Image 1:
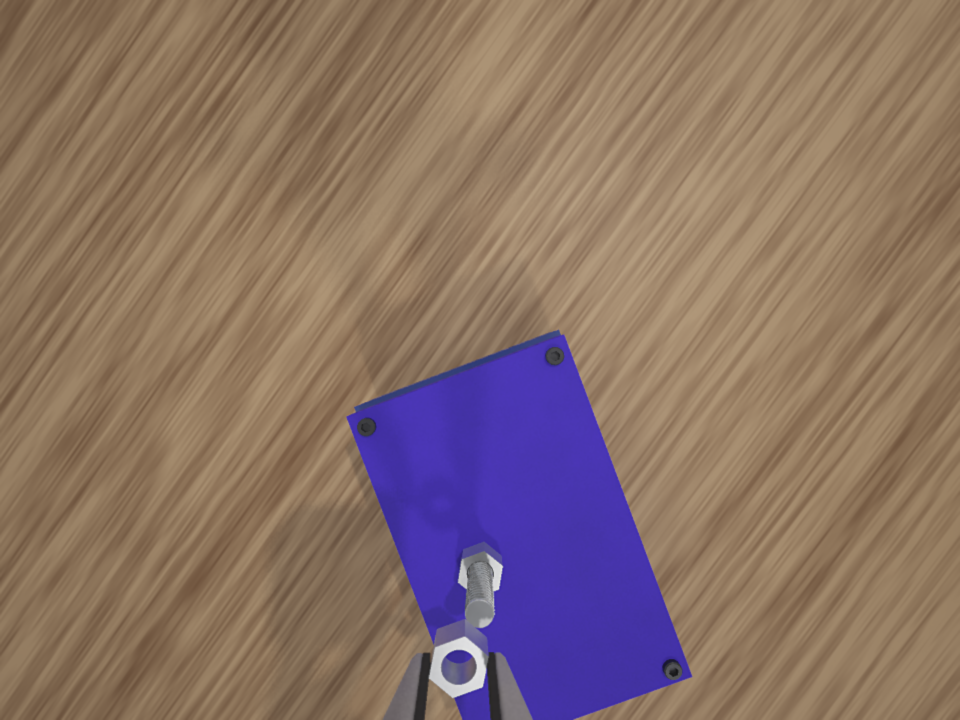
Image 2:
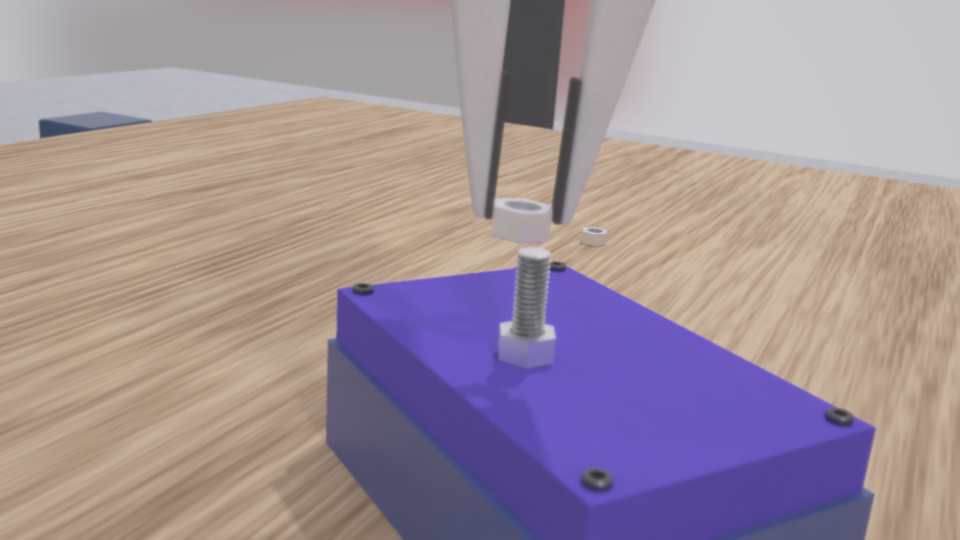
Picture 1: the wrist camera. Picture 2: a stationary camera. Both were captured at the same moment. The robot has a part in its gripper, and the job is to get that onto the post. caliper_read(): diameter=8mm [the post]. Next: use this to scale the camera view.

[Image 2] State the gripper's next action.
Tilt the part's back end 2.8° to the left, pivoting on its leading end. Move the part 4 mm to the right and 6 mm away from the viewer. Then push it straight on.
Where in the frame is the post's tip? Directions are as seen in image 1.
(479, 614)
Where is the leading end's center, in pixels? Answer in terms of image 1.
(459, 646)
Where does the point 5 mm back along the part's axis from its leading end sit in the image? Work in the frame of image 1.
(458, 661)
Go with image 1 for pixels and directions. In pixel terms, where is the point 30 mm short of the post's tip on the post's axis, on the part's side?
(477, 713)
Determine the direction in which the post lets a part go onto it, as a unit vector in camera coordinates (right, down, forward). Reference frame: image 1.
[0.01, -0.02, 1.00]
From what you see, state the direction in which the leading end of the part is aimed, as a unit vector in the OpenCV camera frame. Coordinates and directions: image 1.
[-0.04, -0.02, 1.00]
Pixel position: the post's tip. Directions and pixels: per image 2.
(534, 252)
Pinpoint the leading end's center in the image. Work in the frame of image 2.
(519, 235)
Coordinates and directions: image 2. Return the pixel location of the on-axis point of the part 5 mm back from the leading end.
(522, 213)
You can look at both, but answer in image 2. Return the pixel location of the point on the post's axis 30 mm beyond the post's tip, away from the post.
(545, 123)
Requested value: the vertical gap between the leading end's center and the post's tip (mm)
5
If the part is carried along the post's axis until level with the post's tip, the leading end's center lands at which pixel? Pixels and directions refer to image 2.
(517, 258)
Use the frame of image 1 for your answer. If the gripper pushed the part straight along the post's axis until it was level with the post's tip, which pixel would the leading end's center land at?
(460, 632)
